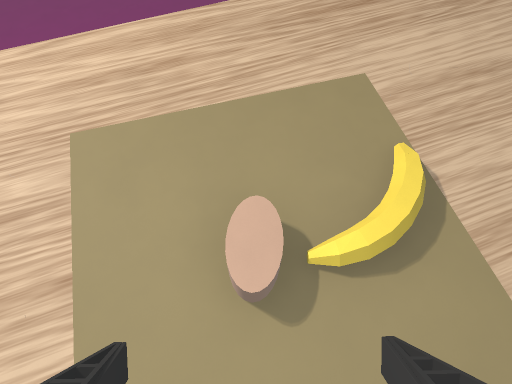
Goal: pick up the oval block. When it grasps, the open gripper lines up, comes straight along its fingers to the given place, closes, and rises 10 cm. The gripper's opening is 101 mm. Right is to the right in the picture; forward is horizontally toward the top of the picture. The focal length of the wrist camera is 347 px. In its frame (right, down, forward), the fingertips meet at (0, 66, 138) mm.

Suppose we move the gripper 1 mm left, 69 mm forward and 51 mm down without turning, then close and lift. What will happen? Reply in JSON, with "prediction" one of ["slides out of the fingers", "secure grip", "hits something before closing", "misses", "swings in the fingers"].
{"prediction": "misses"}

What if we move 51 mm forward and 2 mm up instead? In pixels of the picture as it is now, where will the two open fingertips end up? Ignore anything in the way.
(147, 239) and (362, 235)

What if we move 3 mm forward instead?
(129, 351) and (379, 345)

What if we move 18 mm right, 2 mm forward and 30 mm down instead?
(185, 360) and (397, 355)

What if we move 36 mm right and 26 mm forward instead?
(221, 295) and (452, 290)

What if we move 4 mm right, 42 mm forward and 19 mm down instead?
(162, 272) and (361, 268)

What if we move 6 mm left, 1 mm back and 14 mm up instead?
(97, 360) and (377, 354)

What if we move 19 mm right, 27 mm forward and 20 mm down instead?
(190, 302) and (396, 298)
